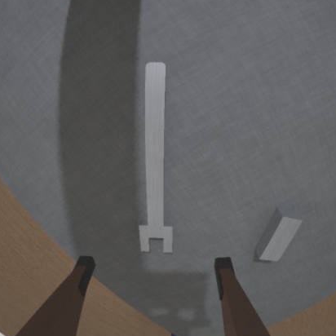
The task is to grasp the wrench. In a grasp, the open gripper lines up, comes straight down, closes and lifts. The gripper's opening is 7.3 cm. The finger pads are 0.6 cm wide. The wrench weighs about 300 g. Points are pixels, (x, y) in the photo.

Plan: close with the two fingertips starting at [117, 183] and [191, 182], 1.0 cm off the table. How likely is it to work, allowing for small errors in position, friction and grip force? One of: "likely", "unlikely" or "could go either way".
could go either way
